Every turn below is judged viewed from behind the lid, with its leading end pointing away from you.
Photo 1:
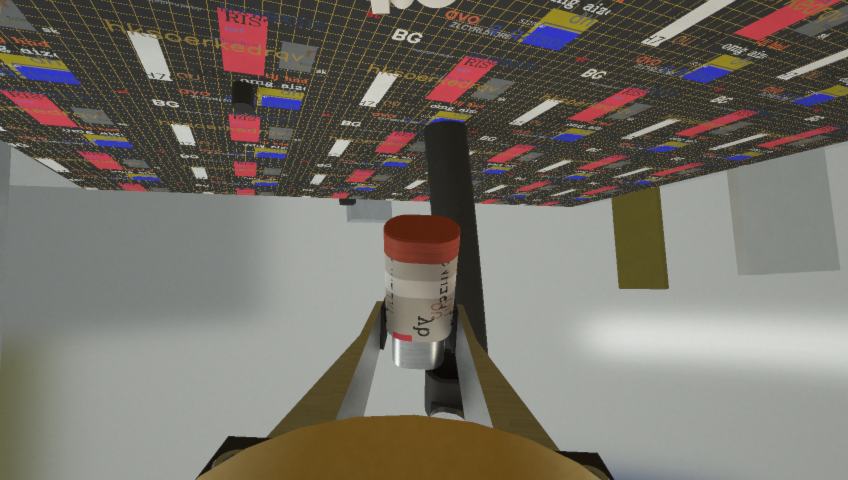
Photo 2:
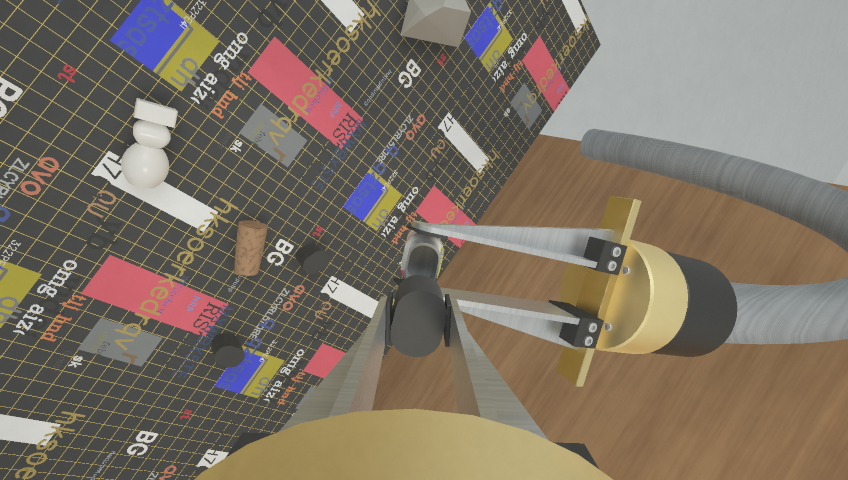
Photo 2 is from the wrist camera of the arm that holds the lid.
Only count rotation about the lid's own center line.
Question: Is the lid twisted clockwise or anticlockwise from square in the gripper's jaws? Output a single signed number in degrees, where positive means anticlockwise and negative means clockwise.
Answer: -11
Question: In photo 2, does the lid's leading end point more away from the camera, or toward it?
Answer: away
